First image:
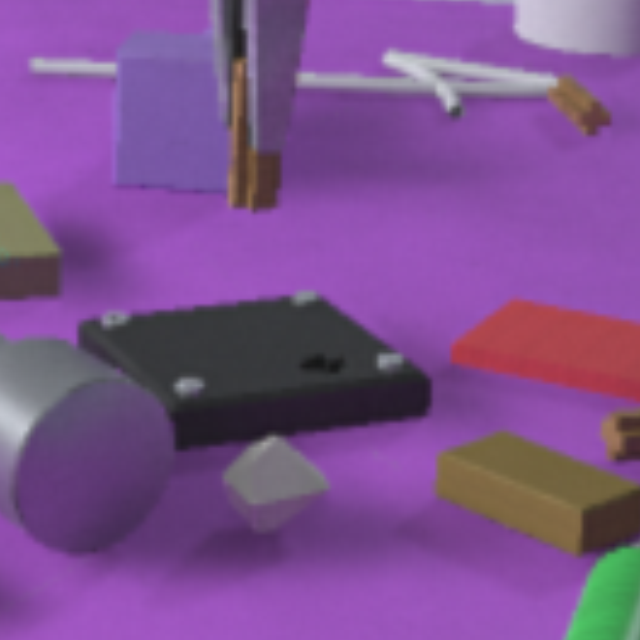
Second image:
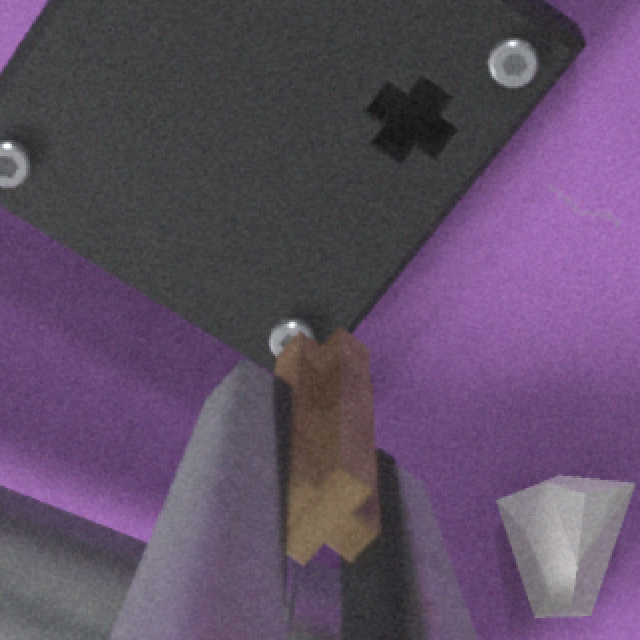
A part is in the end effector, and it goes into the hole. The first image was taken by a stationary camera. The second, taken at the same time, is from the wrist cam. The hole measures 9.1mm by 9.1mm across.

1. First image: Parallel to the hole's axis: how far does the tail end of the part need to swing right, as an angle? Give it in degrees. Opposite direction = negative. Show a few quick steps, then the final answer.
Tip at (252, 206)
10 mm back along its center line: (256, 150)
If it were straight, that would be at (254, 150)
The difference has a component of 1.3 px right
At about 5.79 px/mm, that's 1.3 / 5.79 = 0.2 mm
Its tail end leans asin(0.2 / 10) = 1° that way, so its tip points left
Answer: -1
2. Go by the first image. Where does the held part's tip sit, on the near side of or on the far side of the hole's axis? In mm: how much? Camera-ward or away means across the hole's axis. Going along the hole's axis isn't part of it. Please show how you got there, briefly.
The first image: tip at (252, 206), hole at (325, 364)
The second image: tip at (324, 369), hole at (413, 120)
Let g be the gap along the axis, d the offset away from the first image's camera, and s the offset to the right in the first image
s ≈ -13.9 mm
In the first image it looks 26.9 mm out along the axis: 0.94 g + 0.35 d + 0.01 s = 26.9
In the second image it looks 20.7 mm out along the axis: 0.35 g - 0.88 d - 0.32 s = 20.7
Solving: g = 31.0 mm, d = -6.1 mm
Answer: near side, 6.1 mm
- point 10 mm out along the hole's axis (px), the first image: (327, 311)
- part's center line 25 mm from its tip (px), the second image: (322, 514)
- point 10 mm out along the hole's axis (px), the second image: (418, 156)
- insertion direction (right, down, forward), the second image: [0.00, -0.41, 0.91]
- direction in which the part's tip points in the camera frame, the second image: [0.01, -0.35, 0.94]
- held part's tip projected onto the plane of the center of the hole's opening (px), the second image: (324, 226)
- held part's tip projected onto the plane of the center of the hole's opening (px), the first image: (246, 372)
